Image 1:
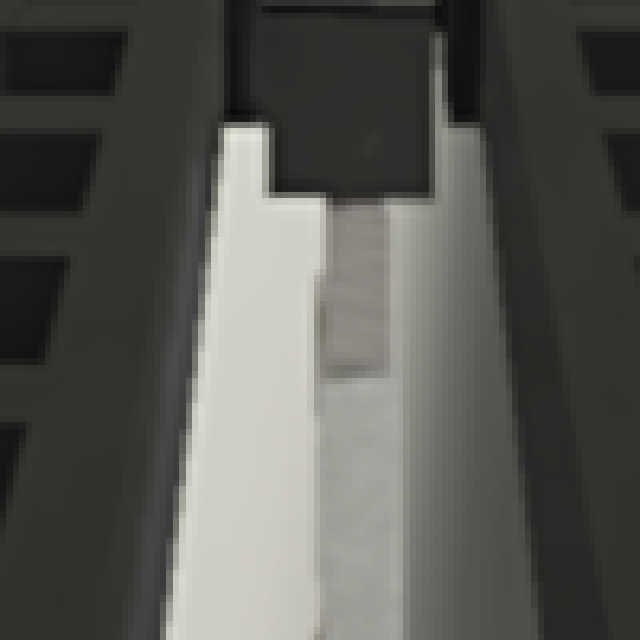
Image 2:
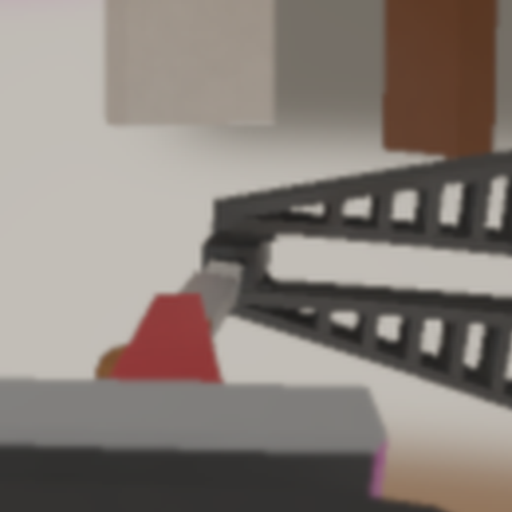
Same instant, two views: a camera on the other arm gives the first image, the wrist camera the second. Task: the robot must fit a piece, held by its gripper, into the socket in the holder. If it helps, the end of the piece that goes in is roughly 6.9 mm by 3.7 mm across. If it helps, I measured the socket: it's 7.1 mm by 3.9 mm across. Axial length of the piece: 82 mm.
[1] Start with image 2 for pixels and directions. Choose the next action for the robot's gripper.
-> Roll the piece 5.0° anticlockwise, as seen from its rear end. Then guide it straight in.
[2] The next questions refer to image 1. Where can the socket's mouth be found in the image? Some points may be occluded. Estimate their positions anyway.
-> (354, 134)
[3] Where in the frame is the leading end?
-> (354, 169)
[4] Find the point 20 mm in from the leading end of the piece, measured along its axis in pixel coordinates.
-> (357, 430)
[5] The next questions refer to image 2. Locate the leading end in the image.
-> (226, 270)
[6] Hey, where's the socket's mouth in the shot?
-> (228, 267)
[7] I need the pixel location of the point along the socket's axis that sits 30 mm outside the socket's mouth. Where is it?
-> (199, 309)
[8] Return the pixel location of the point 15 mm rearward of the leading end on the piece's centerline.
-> (212, 290)
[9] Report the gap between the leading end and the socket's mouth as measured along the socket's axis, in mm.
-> 2.5
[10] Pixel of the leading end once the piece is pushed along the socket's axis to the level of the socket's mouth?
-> (228, 267)
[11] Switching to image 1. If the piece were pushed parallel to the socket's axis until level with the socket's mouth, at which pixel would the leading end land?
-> (354, 134)
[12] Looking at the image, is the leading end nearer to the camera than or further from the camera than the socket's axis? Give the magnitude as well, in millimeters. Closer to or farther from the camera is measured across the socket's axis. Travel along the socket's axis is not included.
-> 0.0 mm
